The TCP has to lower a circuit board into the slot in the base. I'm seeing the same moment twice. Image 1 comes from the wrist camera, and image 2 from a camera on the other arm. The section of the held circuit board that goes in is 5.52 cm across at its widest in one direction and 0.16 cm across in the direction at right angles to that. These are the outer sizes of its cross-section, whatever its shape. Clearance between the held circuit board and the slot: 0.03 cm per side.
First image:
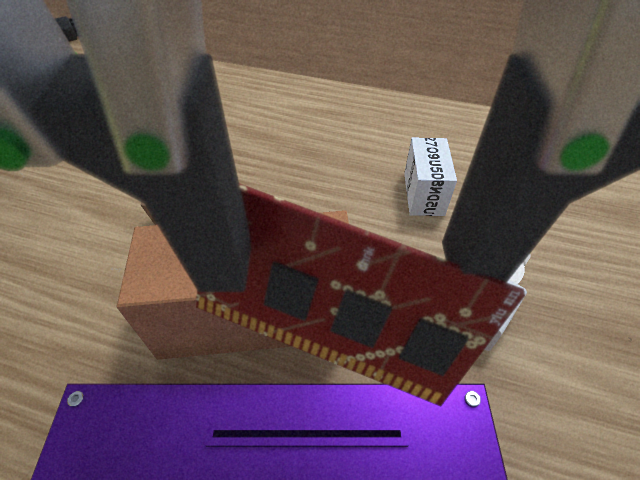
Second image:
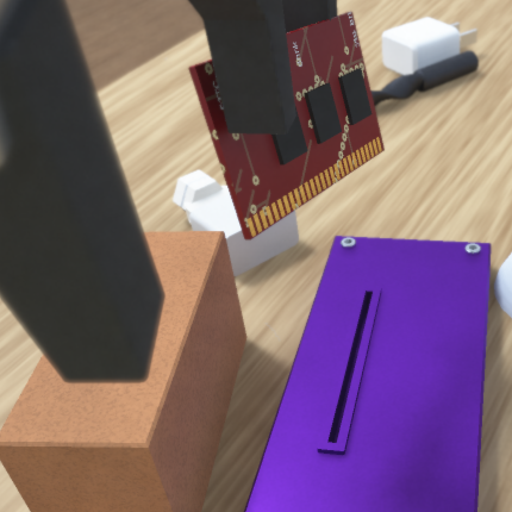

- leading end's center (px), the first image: (315, 353)
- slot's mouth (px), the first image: (307, 433)
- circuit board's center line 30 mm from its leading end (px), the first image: (354, 245)
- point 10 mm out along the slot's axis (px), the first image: (305, 424)
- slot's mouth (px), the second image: (352, 358)
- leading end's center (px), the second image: (323, 190)
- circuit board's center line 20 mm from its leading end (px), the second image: (298, 99)
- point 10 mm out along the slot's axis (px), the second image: (350, 329)
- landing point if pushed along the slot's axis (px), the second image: (340, 348)
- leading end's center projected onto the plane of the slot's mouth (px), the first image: (317, 419)
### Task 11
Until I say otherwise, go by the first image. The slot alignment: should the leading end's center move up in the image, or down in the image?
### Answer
down
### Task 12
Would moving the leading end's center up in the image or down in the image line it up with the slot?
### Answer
down
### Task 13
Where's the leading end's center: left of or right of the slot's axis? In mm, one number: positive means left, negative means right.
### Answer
-3.2
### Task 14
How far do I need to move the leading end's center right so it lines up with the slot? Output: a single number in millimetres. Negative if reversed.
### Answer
-3.2
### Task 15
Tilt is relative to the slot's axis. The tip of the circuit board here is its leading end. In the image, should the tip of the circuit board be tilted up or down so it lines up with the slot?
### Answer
up
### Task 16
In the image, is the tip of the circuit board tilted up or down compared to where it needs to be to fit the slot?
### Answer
down
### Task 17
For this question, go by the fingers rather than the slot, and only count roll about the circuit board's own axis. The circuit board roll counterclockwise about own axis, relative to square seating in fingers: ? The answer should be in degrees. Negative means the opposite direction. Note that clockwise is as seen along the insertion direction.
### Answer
-17
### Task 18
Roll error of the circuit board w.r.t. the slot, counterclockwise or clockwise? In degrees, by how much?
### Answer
clockwise, 19°
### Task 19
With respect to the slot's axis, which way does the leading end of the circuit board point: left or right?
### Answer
left
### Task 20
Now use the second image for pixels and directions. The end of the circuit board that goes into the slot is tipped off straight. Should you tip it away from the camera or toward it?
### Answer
away
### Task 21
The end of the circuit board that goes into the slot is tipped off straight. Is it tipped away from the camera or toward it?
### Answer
toward
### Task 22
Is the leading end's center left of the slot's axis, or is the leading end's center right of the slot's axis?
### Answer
left
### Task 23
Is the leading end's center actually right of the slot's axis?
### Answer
no
